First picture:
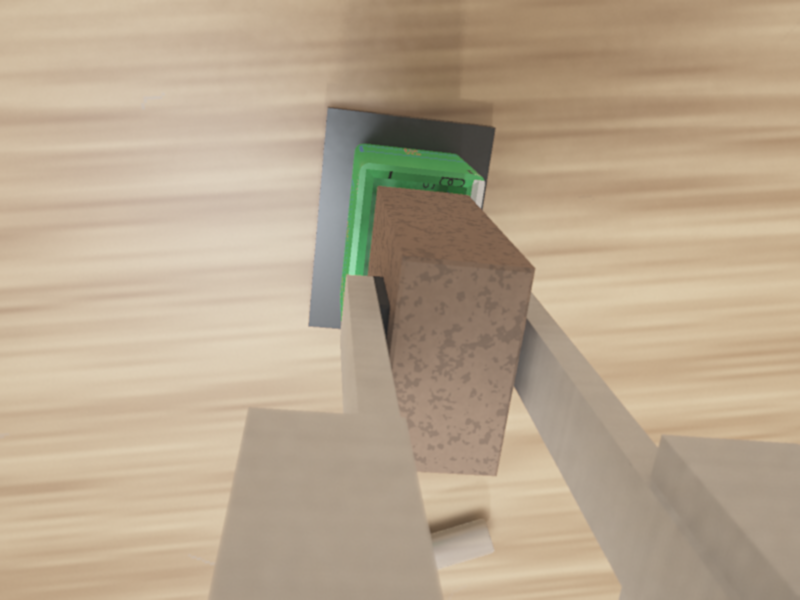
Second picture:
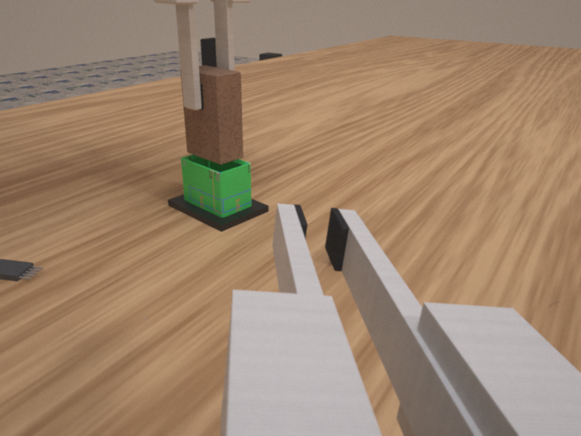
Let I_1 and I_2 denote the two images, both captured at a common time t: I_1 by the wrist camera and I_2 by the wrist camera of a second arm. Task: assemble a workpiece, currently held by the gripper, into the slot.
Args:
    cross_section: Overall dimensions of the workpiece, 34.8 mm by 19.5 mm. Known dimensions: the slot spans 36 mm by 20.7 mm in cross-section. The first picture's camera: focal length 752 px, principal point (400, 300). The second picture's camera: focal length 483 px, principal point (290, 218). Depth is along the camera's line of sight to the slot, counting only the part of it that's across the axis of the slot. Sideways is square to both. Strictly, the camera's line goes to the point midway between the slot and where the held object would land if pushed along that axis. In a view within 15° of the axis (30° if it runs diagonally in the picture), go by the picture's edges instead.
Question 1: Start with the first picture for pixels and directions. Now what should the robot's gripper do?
It's lined up and straight, so guide it straight in.
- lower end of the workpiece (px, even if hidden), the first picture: (413, 268)
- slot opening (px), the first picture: (411, 263)
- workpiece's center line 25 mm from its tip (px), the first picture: (427, 306)
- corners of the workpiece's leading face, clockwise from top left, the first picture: (380, 188), (465, 197), (443, 342), (363, 336)
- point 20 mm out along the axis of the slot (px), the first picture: (422, 292)
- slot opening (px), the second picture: (215, 160)
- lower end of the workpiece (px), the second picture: (214, 155)
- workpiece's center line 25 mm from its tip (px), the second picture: (212, 118)
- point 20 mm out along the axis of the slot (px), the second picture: (213, 131)
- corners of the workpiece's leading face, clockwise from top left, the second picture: (188, 152), (209, 146), (242, 157), (220, 164)
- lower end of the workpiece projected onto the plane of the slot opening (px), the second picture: (215, 160)
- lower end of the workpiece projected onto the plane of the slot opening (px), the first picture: (411, 263)
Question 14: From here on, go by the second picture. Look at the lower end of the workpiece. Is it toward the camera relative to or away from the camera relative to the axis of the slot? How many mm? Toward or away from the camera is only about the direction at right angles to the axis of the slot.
0 mm
